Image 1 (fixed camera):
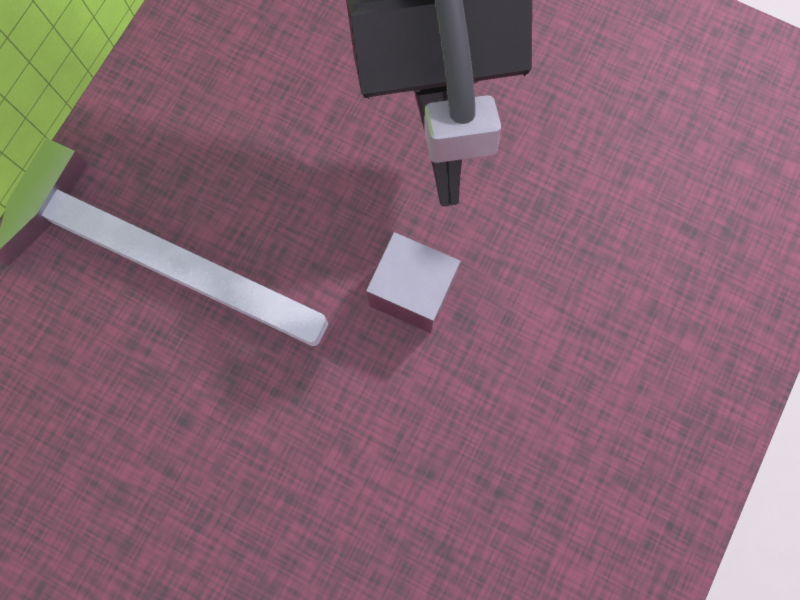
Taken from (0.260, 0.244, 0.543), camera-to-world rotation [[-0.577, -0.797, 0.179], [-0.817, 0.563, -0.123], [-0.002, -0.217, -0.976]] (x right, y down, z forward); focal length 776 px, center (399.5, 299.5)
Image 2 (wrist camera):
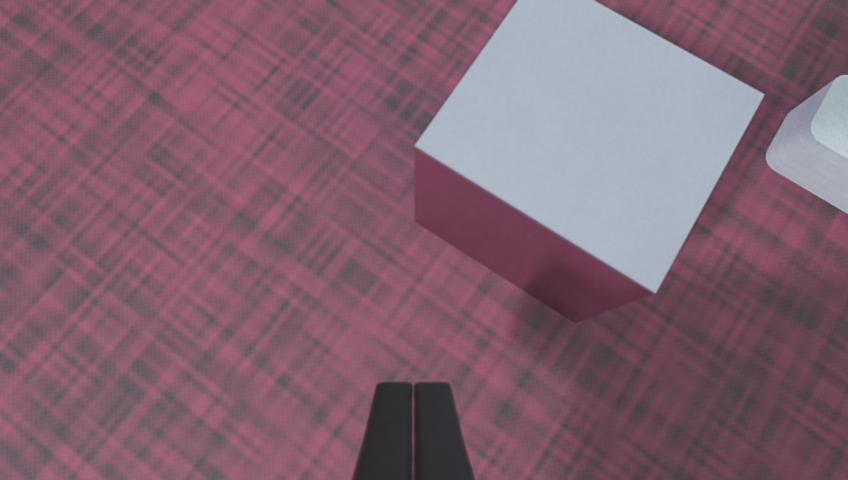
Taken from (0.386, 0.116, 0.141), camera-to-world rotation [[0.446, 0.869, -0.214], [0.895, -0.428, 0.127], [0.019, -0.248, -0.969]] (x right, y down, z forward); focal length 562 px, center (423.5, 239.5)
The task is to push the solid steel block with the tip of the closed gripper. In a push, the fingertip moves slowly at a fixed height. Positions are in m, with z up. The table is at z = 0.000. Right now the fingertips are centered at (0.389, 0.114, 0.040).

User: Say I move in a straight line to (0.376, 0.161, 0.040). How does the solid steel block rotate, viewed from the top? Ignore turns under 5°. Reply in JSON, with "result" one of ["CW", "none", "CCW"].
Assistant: {"result": "CCW"}

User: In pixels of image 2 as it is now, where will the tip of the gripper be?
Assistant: (606, 220)

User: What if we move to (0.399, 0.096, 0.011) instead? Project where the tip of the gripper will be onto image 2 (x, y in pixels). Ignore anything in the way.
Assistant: (358, 477)

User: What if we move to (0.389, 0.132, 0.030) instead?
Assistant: (496, 358)
